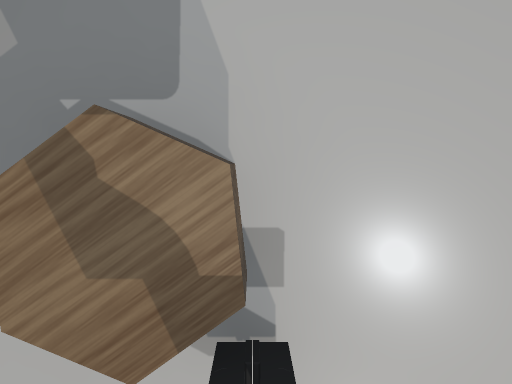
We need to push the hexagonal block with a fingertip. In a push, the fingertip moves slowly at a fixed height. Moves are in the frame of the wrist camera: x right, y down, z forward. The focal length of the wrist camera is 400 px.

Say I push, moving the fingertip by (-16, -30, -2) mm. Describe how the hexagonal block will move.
It slides, and turns counterclockwise by about 5° (seen from above).

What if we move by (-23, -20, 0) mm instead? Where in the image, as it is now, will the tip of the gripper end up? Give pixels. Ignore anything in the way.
(182, 294)
